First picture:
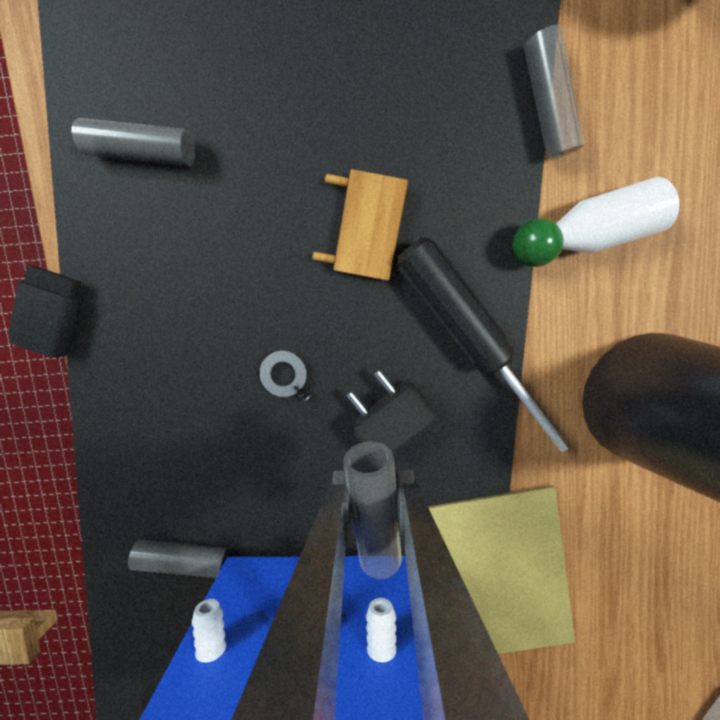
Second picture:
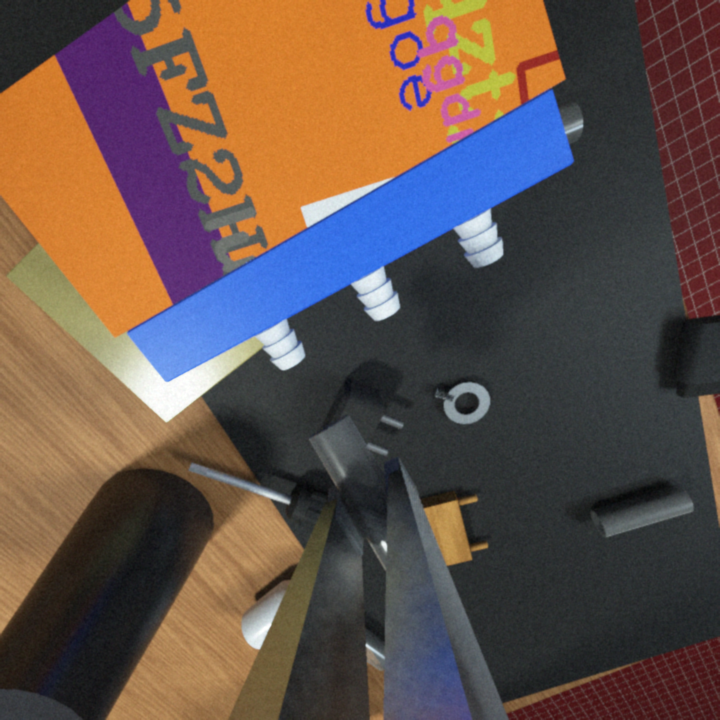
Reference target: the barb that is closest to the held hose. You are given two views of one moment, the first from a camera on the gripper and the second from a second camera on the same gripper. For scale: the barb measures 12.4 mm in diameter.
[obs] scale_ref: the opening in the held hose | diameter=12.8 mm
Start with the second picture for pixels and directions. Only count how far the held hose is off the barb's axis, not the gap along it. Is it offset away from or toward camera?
Toward
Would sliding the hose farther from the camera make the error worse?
No
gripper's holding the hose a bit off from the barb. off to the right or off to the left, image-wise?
to the left
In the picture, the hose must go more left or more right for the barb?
More right
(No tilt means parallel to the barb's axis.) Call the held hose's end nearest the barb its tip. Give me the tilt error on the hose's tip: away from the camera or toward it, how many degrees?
Away from the camera, 21°
